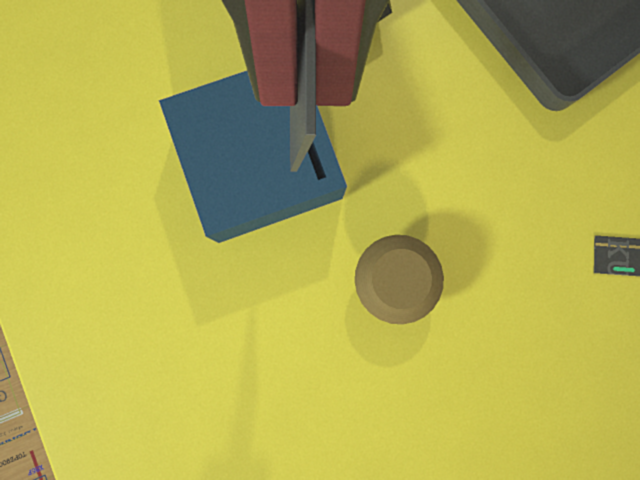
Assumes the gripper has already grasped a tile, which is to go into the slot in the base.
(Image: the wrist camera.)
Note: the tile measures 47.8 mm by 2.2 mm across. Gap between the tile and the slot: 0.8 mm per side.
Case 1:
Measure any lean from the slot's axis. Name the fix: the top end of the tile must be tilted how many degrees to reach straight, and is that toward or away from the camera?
7 degrees away from the camera

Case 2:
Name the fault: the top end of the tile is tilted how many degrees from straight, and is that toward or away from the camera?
7 degrees toward the camera

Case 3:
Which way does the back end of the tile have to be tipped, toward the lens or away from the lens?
Away from the lens

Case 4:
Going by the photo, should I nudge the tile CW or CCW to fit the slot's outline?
Nudge it 20° CCW.

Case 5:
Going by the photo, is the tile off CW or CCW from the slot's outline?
It's off 20° CW.

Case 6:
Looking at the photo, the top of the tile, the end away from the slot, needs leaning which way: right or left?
left

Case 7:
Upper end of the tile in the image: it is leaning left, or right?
right

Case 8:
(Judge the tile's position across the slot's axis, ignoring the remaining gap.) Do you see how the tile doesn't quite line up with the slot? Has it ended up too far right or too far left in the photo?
It's ended up too far left.

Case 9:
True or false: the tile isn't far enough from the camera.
True
